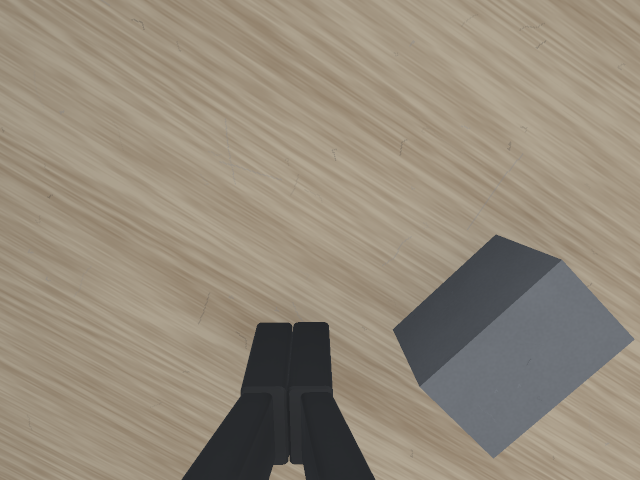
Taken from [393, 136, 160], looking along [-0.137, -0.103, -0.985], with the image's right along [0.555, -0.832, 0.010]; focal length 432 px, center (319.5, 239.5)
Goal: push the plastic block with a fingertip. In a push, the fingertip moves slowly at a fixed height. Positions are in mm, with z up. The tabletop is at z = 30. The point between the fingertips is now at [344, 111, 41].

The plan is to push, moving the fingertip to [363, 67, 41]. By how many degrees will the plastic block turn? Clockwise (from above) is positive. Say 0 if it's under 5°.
-30
